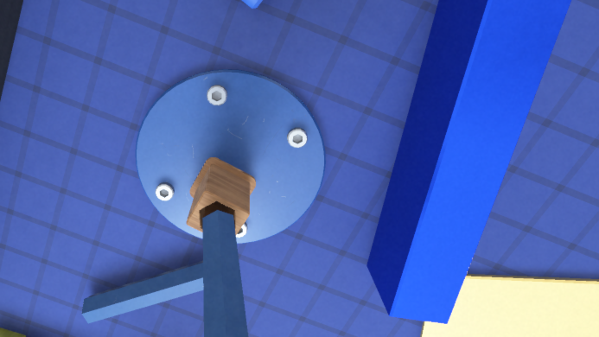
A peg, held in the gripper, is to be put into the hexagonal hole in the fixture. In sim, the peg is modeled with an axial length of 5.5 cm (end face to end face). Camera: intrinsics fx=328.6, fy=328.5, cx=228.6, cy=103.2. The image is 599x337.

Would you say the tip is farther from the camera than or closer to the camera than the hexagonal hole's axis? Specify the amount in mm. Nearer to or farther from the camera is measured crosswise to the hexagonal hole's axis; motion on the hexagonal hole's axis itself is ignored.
0 mm
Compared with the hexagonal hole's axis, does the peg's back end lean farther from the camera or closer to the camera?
Farther
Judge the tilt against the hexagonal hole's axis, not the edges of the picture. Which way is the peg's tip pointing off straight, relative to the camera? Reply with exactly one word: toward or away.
toward
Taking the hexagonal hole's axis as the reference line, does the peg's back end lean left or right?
Right
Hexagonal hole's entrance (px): (217, 219)
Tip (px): (218, 222)
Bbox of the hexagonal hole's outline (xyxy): [199, 202, 235, 235]
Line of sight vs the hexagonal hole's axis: 36°
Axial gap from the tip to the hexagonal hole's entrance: 1 mm
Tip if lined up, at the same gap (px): (217, 221)
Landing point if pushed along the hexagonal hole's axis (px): (218, 220)
